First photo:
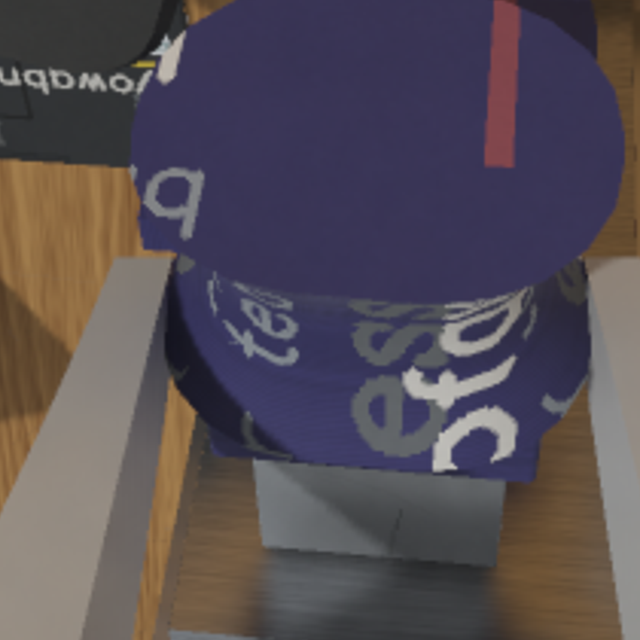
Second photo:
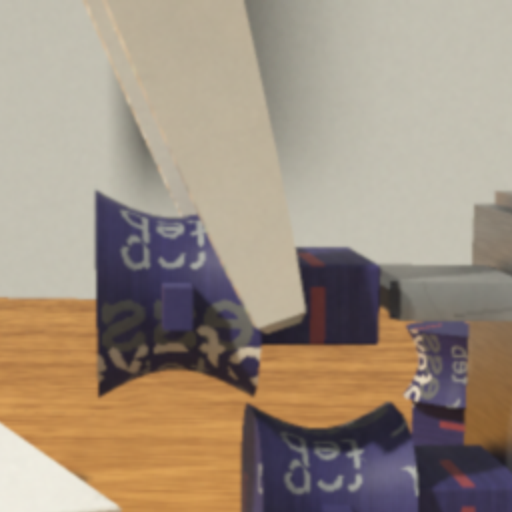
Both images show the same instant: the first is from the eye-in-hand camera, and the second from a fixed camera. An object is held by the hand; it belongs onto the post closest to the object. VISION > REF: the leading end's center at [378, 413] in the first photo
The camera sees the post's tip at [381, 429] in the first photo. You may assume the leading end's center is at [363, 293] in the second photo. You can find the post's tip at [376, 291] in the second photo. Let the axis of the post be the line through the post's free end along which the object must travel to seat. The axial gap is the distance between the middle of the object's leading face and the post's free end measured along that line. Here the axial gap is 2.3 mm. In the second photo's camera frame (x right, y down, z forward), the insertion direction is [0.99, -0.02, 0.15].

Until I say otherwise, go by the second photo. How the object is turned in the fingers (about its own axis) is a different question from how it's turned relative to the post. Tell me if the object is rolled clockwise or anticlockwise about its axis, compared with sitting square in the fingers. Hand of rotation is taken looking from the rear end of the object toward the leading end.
Clockwise
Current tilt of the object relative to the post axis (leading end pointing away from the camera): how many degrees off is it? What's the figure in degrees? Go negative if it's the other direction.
0
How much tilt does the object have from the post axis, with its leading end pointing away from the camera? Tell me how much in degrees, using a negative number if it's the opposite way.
0
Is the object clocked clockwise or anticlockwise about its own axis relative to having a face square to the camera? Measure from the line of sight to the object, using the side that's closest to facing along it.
Clockwise
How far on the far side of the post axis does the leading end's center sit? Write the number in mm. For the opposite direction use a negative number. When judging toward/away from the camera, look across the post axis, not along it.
-0.3
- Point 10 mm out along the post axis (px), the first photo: [381, 373]
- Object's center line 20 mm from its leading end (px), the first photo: [377, 293]
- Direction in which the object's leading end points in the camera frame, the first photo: [0.00, 0.69, 0.72]
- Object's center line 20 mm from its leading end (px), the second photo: [237, 293]
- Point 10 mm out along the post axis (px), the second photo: [314, 291]
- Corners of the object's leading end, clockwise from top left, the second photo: [348, 246], [381, 265], [378, 346], [347, 318]
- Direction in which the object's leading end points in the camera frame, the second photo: [0.99, -0.02, 0.15]
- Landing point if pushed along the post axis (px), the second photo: [377, 293]
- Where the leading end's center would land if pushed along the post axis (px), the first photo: [378, 425]
